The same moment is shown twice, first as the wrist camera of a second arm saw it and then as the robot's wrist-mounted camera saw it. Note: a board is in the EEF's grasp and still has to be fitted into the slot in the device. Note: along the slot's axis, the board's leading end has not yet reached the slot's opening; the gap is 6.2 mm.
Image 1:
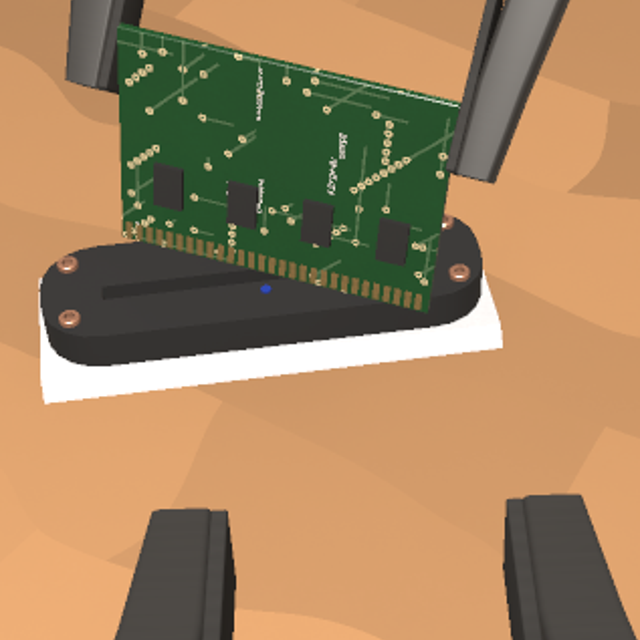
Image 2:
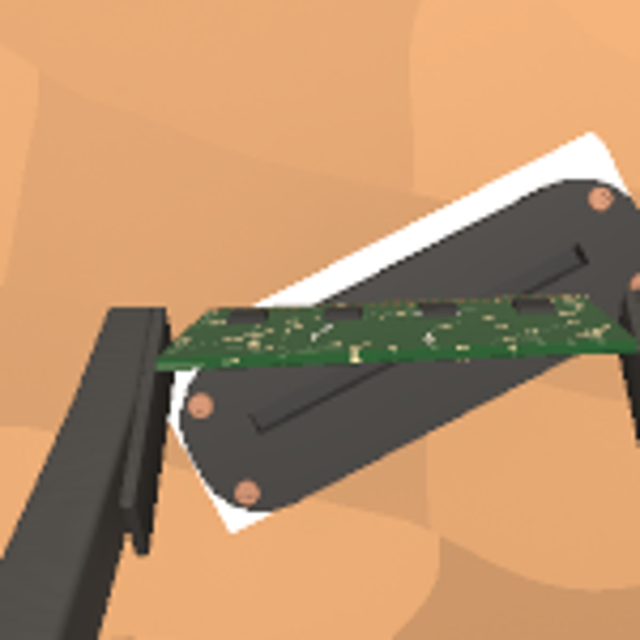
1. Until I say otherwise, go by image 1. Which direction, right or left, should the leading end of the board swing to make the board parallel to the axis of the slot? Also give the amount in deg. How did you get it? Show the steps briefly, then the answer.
Leading end at (274, 272)
30 mm back along its center line: (282, 134)
If it were straight, that would be at (262, 135)
The difference has a component of 20.4 px right
At about 5.83 px/mm, that's 20.4 / 5.83 = 3.5 mm
Its rear end leans asin(3.5 / 30) = 7° that way, so its leading end points left
Answer: Right, 7°
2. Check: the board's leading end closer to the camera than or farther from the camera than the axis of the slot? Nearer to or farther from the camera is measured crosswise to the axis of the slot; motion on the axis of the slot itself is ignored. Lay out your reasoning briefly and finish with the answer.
Leading end at (274, 272), slot at (263, 274)
Gap along the axis ≈ 6.2 mm
Pushed straight in, it lands at (276, 298)
Its miss has a component of 25.2 px closer to the camera
Scale that way ≈ 3.35 px/mm
Offset = 25.2 / 3.35 = 7.5 mm
Answer: Closer
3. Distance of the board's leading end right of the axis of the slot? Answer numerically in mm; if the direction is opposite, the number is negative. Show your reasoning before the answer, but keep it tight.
Leading end at (274, 272), slot at (263, 274)
Gap along the axis ≈ 6.2 mm
Pushed straight in, it lands at (276, 298)
Its miss has a component of 11.1 px right
Scale that way ≈ 5.27 px/mm
Offset = 11.1 / 5.27 = 2.1 mm
Answer: 2.1
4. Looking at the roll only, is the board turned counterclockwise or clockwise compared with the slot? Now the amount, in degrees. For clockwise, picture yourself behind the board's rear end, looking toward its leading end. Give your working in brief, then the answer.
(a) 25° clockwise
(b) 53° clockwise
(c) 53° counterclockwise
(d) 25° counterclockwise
Across its leading end, its midline runs from (128, 236) to (423, 310)
Matched to the slot, that would run from (117, 276) to (425, 269)
So it's rolled about 25° clockwise
Answer: a
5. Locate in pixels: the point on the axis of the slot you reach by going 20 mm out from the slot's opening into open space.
(255, 188)
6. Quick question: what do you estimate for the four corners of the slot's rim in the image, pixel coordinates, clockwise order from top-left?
(101, 286), (419, 250), (423, 262), (102, 299)
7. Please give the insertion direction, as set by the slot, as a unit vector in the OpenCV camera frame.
[0.02, 0.68, 0.73]
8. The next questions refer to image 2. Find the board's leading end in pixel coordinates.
(395, 306)
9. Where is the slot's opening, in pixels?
(421, 338)
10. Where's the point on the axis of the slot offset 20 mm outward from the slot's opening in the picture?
(438, 354)
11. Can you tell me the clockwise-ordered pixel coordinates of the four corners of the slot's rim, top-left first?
(248, 415), (579, 243), (589, 264), (259, 435)
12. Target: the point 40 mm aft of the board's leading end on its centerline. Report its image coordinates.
(396, 350)
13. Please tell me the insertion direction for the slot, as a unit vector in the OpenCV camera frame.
[-0.11, -0.08, 0.99]
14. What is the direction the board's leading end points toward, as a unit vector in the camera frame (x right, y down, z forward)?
[0.00, -0.13, 0.99]
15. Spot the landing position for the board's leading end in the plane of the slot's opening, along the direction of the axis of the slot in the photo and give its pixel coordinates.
(391, 302)
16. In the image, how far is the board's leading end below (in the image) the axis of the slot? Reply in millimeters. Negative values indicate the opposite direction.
-6.0
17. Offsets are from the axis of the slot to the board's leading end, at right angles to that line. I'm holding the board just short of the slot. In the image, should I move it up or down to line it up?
down
